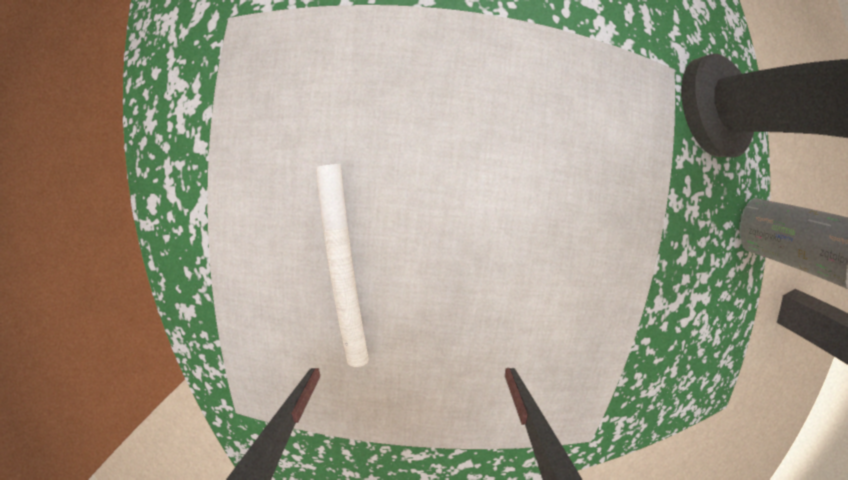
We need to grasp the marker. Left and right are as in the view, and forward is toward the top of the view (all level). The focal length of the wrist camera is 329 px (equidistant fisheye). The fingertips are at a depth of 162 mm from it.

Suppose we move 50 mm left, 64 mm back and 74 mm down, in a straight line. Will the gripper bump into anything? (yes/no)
yes

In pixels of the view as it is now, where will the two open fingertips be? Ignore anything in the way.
(299, 379) and (415, 385)

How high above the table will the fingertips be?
-5 mm

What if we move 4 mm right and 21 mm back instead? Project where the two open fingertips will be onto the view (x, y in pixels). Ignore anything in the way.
(331, 401) and (506, 400)

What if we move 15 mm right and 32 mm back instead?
(352, 417) and (522, 413)
